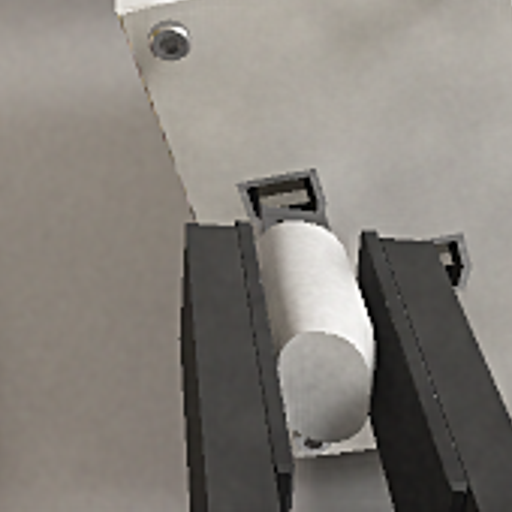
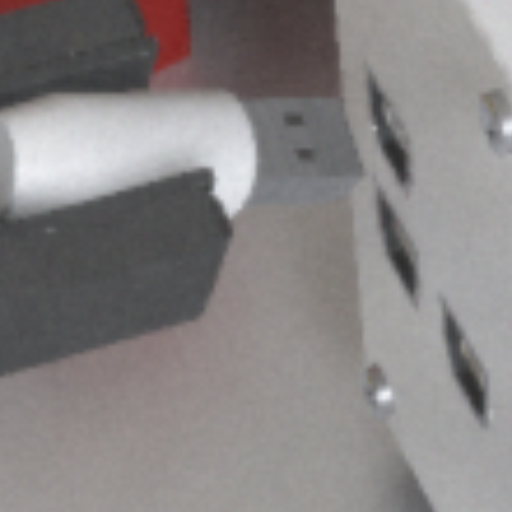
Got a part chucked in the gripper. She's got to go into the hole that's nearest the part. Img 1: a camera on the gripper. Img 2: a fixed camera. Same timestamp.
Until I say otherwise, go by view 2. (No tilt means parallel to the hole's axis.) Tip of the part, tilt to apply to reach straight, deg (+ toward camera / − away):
21°
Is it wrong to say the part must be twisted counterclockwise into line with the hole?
No
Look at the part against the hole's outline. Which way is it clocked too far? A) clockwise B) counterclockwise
A
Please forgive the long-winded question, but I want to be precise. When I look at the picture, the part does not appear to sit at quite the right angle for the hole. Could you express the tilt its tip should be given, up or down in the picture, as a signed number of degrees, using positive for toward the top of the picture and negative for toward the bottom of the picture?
+14°
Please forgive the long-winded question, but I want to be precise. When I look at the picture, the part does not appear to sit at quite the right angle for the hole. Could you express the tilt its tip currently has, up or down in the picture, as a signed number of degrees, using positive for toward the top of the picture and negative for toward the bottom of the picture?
-14°
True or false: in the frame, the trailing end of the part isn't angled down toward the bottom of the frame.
True
